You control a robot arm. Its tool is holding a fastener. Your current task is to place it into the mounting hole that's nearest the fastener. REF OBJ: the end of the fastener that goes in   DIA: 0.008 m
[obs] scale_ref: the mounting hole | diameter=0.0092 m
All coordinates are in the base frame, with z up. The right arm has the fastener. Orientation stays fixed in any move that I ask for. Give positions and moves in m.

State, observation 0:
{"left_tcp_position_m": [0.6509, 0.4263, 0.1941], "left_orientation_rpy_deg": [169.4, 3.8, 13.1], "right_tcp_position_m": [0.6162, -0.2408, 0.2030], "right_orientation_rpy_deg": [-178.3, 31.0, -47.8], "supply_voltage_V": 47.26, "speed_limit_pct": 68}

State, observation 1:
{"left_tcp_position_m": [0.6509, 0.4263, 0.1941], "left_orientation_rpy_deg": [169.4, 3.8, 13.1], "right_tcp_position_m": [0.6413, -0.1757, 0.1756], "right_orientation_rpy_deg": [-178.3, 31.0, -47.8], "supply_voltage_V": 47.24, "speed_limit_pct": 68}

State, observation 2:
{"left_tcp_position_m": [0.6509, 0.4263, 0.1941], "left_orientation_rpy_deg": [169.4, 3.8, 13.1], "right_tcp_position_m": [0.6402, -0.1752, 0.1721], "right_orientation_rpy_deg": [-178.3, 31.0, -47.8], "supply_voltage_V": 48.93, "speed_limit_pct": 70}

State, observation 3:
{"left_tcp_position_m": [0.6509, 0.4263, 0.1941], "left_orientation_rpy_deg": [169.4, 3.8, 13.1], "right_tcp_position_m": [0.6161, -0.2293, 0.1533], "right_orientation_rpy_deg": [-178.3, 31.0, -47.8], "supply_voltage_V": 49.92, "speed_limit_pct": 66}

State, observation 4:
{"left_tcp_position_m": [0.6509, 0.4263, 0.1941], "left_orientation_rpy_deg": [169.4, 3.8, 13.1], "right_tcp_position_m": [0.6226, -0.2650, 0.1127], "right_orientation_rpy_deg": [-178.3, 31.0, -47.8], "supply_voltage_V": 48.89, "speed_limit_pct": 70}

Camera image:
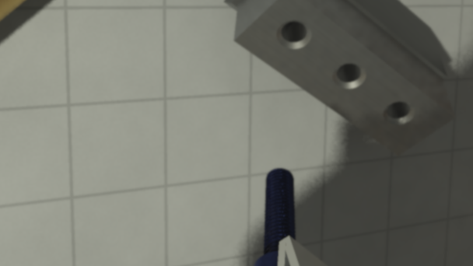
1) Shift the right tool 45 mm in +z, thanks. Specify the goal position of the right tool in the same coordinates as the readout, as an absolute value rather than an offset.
[0.6226, -0.2650, 0.1577]
